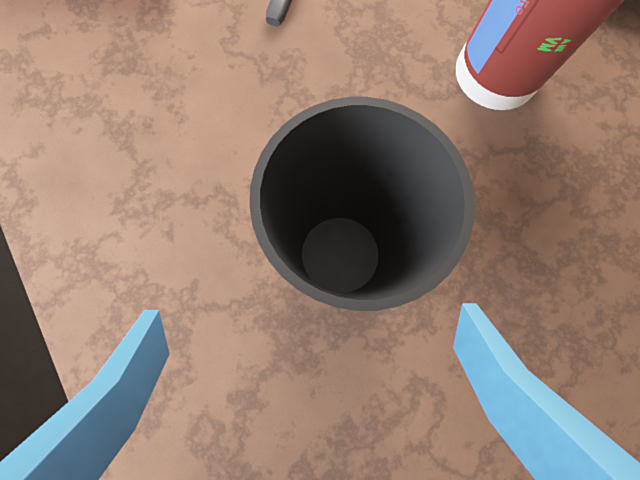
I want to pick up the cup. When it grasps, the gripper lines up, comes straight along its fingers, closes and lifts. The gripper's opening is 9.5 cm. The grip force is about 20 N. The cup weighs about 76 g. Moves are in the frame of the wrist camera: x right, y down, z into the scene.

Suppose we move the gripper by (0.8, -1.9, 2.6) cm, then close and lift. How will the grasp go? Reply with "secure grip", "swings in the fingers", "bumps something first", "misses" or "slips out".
secure grip

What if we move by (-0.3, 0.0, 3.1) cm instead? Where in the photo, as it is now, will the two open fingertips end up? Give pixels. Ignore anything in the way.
(189, 313) and (423, 309)

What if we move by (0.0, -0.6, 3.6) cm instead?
(200, 296) and (426, 291)
